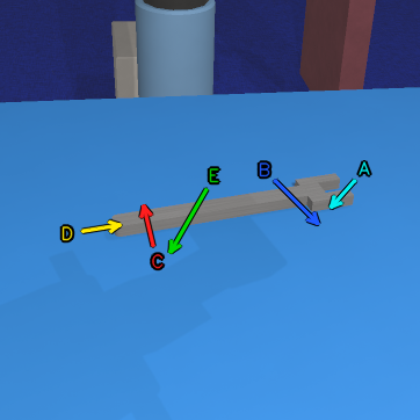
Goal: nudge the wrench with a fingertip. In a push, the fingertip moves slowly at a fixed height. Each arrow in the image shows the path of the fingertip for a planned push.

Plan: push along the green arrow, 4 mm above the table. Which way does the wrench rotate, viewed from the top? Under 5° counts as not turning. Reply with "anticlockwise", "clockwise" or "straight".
anticlockwise
